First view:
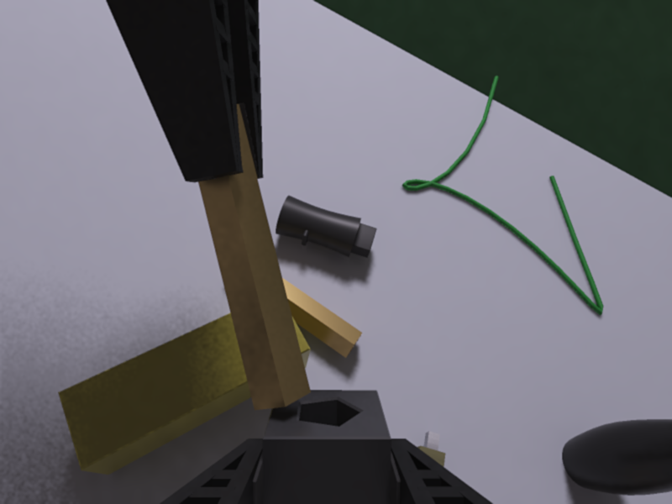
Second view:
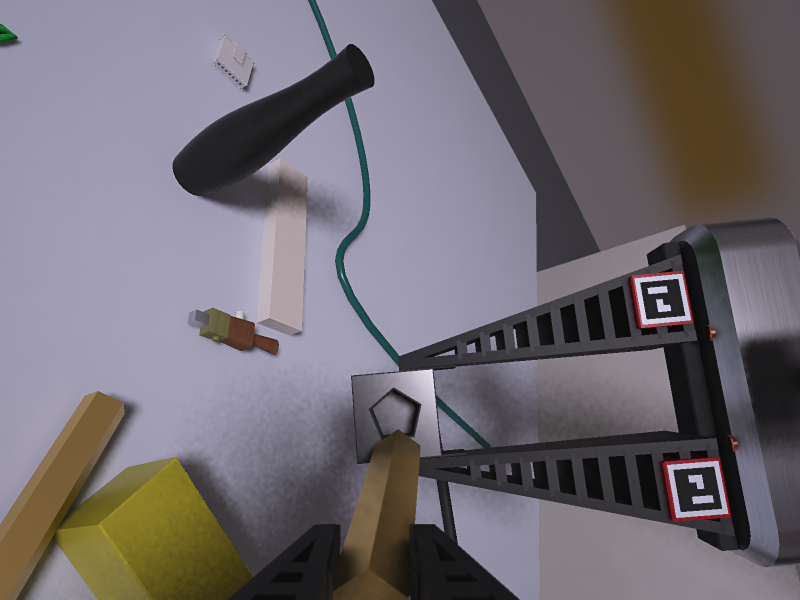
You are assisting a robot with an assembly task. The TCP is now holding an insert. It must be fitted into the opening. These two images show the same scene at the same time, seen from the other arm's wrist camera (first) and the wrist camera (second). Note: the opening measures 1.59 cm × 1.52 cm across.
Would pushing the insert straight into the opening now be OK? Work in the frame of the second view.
Not yet. Swing the insert's rear end 4° right and 15° up in the image, pivoting on its tip. Twist it 6° counterclockwise, as seen from its rear end. Move the insert 0.7 mm left and 11.2 mm up in the image. Then guide it straight in.
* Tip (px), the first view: [282, 398]
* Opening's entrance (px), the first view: [327, 410]
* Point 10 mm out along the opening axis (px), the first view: [327, 371]
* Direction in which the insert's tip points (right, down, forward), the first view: [0.25, 0.97, -0.02]
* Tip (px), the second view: [398, 452]
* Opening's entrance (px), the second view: [395, 415]
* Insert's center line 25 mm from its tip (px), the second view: [391, 486]
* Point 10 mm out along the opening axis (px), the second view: [396, 416]
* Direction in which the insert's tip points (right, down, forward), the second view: [0.07, -0.08, 0.99]
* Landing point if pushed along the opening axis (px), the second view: [398, 451]
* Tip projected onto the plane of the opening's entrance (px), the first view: [282, 409]
